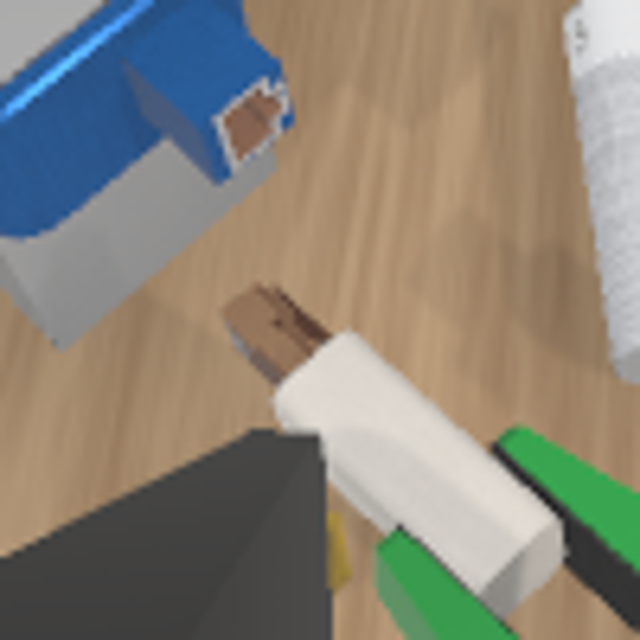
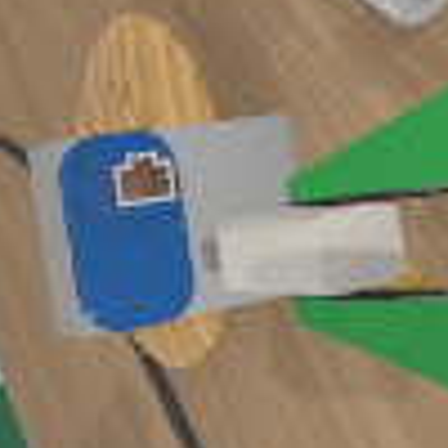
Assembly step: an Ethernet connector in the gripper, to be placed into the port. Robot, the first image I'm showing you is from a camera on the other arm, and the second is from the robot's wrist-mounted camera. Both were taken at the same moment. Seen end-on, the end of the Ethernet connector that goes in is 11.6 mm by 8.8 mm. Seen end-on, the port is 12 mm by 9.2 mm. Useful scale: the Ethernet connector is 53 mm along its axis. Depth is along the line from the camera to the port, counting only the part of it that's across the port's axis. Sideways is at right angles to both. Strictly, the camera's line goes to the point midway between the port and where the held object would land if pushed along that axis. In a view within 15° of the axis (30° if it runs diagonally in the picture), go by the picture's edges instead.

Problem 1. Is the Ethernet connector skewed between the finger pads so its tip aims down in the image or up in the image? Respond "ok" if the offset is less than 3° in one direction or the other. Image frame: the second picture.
ok
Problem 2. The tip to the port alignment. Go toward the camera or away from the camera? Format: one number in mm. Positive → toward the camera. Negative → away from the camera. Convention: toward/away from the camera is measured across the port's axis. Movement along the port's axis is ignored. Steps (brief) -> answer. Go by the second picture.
The second picture: tip at (226, 251), port at (145, 182)
The first picture: tip at (245, 316), port at (248, 125)
Let g be the gap along the axis, d the offset away from the second picture's camera, and s the offset downward in the second picture
s ≈ 17.4 mm
In the second picture it looks 13.7 mm out along the axis: 0.4 g + 0.91 d - 0.09 s = 13.7
In the first picture it looks 16.7 mm out along the axis: 0.87 g + 0.47 d - 0.16 s = 16.7
Solving: g = 17.5 mm, d = 9.1 mm
So: 9.1
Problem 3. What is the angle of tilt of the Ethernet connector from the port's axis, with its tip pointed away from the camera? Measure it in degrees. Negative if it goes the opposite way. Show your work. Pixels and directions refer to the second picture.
If it were straight, the Ethernet connector would be seen about 28° from end-on
It's seen about 26° from end-on
Its back end leans 28 - 26 = 2° toward the camera, so its tip points away from the camera
So: 2
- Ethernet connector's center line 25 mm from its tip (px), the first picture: (370, 434)
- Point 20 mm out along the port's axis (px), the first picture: (345, 213)
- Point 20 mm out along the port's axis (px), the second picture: (182, 174)
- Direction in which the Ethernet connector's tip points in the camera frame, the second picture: [-0.33, 0.04, 0.94]
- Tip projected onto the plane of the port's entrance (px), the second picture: (191, 253)
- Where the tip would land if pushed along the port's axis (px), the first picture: (164, 236)
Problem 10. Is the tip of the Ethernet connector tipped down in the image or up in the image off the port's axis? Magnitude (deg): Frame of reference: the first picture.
0°
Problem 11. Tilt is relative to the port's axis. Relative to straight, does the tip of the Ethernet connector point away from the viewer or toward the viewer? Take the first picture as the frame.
away
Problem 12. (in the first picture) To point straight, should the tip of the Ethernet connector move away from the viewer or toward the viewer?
toward
